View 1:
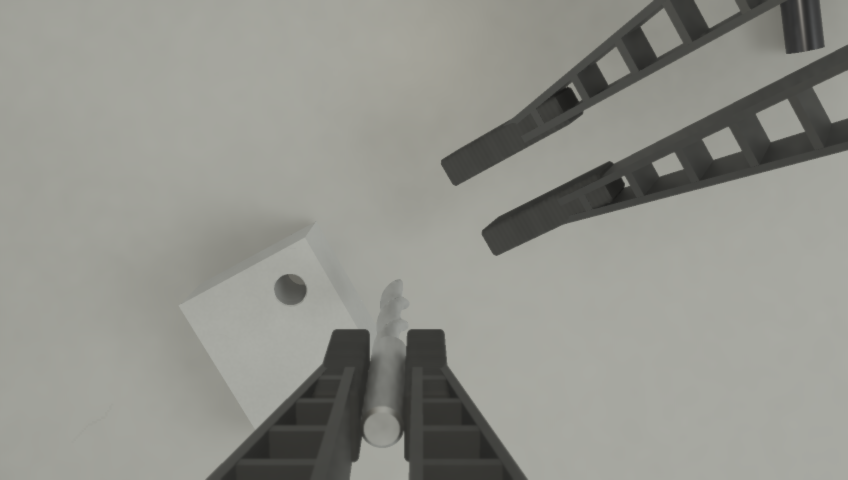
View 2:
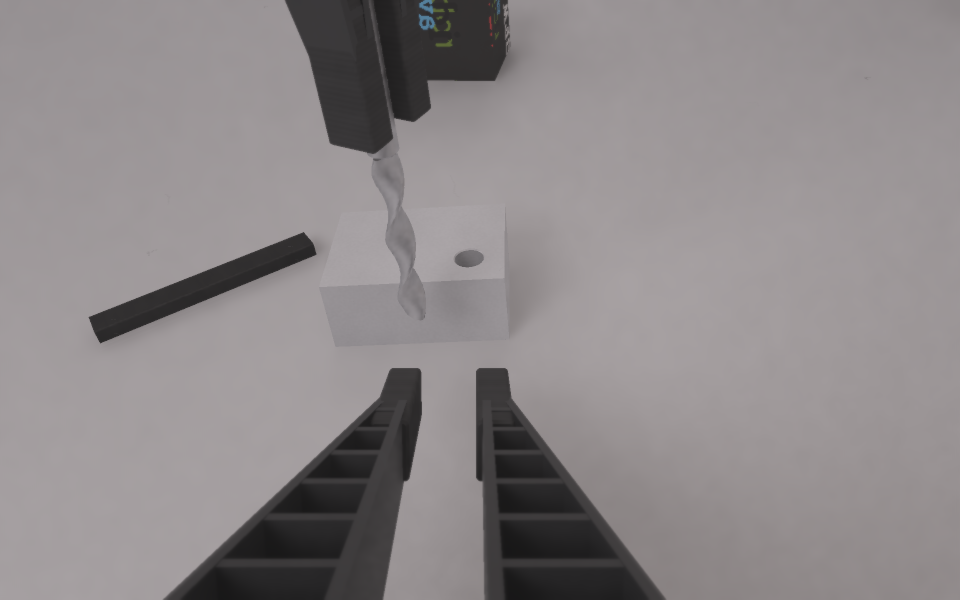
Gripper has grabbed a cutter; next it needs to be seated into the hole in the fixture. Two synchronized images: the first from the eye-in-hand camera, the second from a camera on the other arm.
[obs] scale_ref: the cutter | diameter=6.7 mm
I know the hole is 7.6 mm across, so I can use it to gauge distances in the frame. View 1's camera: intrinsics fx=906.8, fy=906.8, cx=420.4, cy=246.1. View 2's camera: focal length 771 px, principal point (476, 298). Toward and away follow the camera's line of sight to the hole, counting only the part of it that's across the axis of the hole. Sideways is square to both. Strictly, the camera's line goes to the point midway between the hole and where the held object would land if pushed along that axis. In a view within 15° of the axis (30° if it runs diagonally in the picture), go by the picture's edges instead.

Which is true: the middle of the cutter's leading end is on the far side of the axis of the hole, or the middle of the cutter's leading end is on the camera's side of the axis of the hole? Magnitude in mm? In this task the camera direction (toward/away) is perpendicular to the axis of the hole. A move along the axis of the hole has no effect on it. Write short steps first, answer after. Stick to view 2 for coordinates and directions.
View 2: leading end at (414, 313), hole at (469, 257)
View 1: leading end at (396, 292), hole at (290, 289)
Let g be the gap along the axis, d the offset away from view 2's camera, and s the offset to the right in view 2
s ≈ -15.5 mm
In view 2 it looks -11.8 mm out along the axis: 0.81 g + 0.59 d + 0.03 s = -11.8
In view 1 it looks -12.1 mm out along the axis: 0.3 g + 0.89 d - 0.34 s = -12.1
Solving: g = 0.3 mm, d = -19.6 mm
Answer: 19.6 mm to the camera's side

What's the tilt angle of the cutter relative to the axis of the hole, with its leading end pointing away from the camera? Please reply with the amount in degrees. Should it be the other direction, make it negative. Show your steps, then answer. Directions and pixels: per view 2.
If it were straight, the cutter would be seen about 50° from end-on
It's seen about 50° from end-on
Its back end leans 50 - 50 = 0°
Answer: 0

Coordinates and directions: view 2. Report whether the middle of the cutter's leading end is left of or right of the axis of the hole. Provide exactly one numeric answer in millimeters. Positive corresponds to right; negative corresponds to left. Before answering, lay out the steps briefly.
Leading end at (414, 313), hole at (469, 257)
Gap along the axis ≈ 0.2 mm
Pushed straight in, it lands at (414, 314)
Its miss has a component of 61.9 px left
Scale that way ≈ 3.99 px/mm
Offset = 61.9 / 3.99 = 15.5 mm
Answer: -15.5

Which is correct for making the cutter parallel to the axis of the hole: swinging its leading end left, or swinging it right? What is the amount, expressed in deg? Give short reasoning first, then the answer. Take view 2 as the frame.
Leading end at (414, 313)
30 mm back along its center line: (394, 209)
If it were straight, that would be at (395, 208)
The difference has a component of 1.1 px left
At about 4.65 px/mm, that's 1.1 / 4.65 = 0.2 mm
Its back end leans asin(0.2 / 30) = 0° that way
Answer: 0°

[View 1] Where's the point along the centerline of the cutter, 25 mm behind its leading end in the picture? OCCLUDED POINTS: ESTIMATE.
(392, 323)

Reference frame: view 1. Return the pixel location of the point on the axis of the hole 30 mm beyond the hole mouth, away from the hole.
(267, 327)

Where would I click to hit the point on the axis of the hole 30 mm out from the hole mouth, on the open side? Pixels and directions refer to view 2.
(457, 155)

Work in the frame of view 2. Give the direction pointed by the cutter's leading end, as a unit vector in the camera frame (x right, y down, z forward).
[0.09, 0.76, 0.64]

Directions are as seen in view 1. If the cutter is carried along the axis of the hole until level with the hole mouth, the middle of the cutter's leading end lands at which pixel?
(396, 292)
